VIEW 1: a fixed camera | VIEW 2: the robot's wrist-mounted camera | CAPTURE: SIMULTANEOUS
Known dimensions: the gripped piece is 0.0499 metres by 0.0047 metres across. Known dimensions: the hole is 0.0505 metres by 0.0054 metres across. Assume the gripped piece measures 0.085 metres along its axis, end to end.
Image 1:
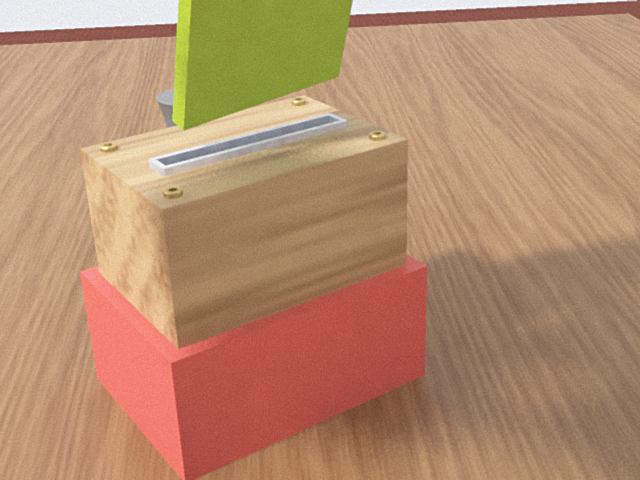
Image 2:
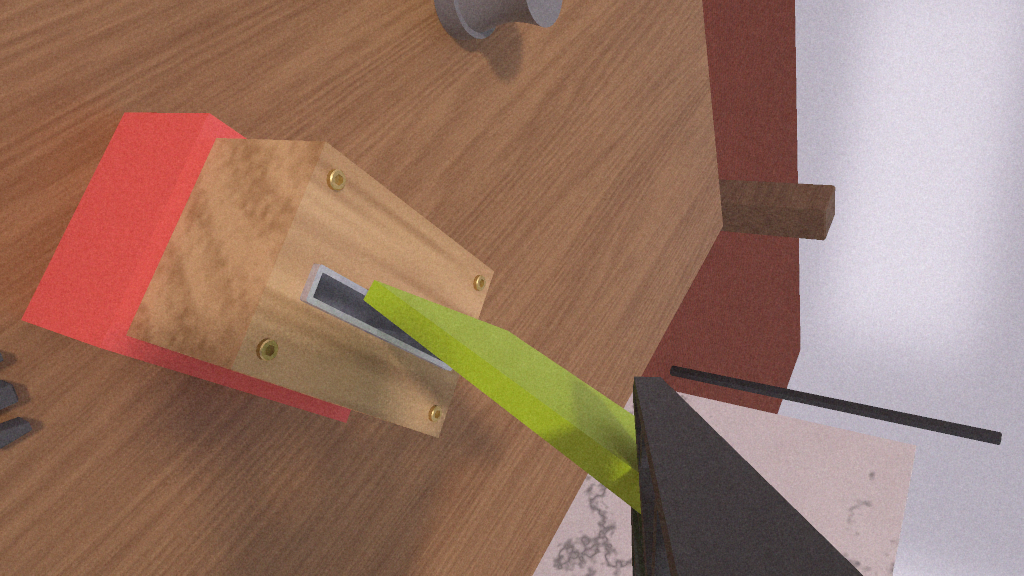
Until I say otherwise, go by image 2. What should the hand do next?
Swing the gripped piece's back end 18.3° up in the image and 4.2° farther from the camera, pivoting on its leading end. Roll it 7.0° clockwise, as seen from its back end. Shift the gripped piece 4.1 mm down in the image and 7.0 mm closer to the camera. Then guide it straight in.

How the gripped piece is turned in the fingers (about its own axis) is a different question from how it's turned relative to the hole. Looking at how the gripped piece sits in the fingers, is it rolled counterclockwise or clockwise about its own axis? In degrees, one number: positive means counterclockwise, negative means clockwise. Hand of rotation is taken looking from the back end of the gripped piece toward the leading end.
-30.2
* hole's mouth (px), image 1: (252, 139)
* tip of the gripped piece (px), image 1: (259, 98)
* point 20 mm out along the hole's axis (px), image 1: (246, 60)
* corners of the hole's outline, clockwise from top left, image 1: (155, 159), (328, 115), (340, 120), (165, 165)
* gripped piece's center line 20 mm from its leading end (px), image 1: (268, 28)
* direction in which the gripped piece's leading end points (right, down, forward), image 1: [-0.15, 0.73, 0.67]
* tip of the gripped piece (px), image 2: (443, 316)
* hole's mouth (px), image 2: (394, 324)
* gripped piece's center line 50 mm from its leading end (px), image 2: (610, 435)
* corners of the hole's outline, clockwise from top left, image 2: (322, 272), (456, 345), (450, 365), (312, 297)
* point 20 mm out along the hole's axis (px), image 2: (464, 340)
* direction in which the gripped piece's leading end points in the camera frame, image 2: [-0.69, -0.42, 0.59]
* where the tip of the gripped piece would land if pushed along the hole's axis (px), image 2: (417, 311)
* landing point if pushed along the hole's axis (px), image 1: (261, 128)

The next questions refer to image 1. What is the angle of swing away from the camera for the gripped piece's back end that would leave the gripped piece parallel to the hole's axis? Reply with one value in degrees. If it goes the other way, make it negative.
16.7

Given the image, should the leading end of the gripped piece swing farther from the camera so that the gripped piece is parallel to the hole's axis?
no
